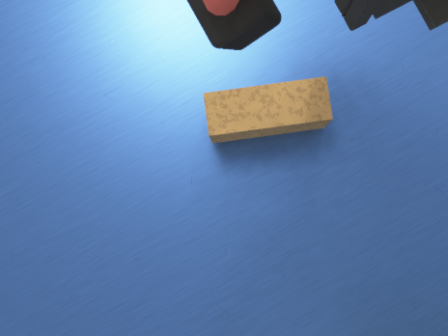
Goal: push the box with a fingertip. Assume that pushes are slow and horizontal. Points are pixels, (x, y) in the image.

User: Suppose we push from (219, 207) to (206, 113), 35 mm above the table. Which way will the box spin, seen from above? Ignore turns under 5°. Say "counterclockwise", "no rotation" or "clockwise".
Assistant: clockwise
